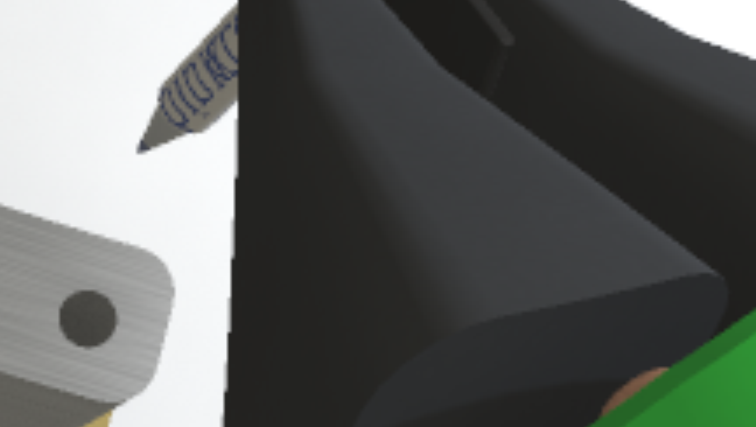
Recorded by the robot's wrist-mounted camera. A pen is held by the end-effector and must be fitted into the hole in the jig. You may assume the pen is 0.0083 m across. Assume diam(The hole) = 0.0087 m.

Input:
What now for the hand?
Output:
Tilt the pen's rear end 6° left, pivoting on its leading end. Move the pen 3.4 mm left and 17.9 mm toward the bottom of the picture. Then slide it straight in.
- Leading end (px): [139, 150]
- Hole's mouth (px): [88, 318]
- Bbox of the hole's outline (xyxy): [58, 290, 116, 347]
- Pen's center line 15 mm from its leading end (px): [186, 105]
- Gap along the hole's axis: 21.3 mm
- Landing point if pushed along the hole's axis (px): [96, 202]
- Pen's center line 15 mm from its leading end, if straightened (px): [174, 107]
